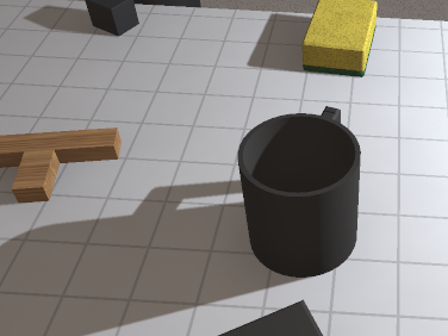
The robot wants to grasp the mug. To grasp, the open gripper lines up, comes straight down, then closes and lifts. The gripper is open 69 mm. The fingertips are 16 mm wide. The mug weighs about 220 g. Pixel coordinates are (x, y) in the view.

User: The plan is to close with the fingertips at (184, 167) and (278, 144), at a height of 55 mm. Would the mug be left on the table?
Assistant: Yes
